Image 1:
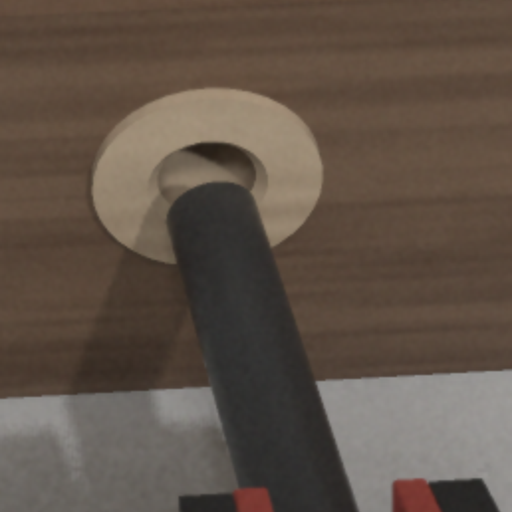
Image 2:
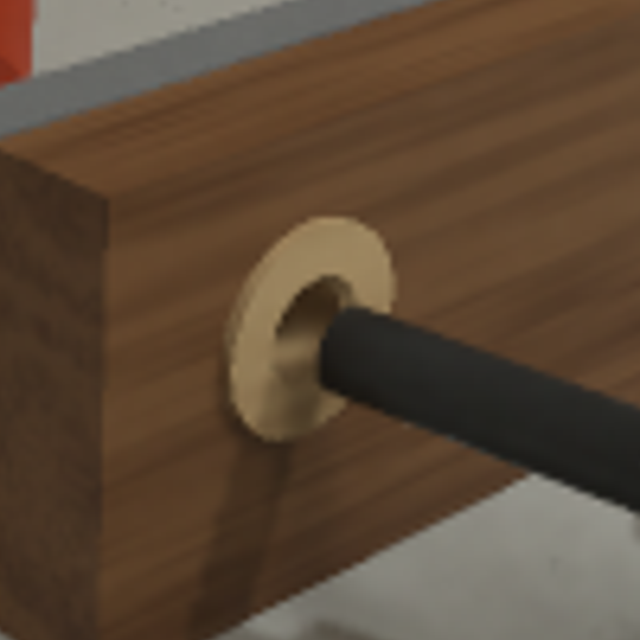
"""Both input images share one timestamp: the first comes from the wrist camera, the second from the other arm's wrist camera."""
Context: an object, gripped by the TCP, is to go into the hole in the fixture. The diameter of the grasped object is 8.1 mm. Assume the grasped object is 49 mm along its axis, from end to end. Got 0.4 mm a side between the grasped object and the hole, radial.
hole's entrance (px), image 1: (207,186)
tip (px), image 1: (211,215)
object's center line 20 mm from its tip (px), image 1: (265,391)
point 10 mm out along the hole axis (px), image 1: (218,268)
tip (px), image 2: (343,348)
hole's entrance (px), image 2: (314,332)
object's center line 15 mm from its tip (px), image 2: (490,404)
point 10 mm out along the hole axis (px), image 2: (399,372)
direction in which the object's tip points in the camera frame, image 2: [-0.73, -0.37, 0.58]
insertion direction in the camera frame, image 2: [-0.64, -0.42, 0.65]
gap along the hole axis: 3.5 mm
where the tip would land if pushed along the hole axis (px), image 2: (314,334)
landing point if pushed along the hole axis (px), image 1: (207,187)
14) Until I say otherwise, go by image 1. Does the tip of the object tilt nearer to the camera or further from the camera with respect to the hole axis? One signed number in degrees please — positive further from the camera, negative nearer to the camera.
-1
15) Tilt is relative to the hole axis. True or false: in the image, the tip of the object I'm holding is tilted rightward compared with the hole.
False
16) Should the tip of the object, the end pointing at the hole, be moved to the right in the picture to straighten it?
Yes
